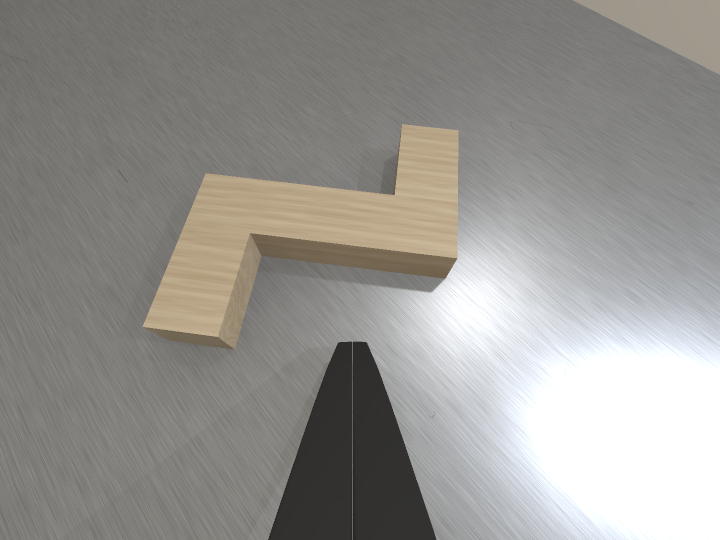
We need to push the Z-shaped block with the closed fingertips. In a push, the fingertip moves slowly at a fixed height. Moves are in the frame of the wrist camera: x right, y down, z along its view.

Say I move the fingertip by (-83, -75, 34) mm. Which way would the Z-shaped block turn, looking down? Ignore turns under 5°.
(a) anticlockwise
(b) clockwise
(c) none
b

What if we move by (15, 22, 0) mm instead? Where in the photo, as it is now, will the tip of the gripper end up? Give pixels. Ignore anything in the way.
(388, 402)
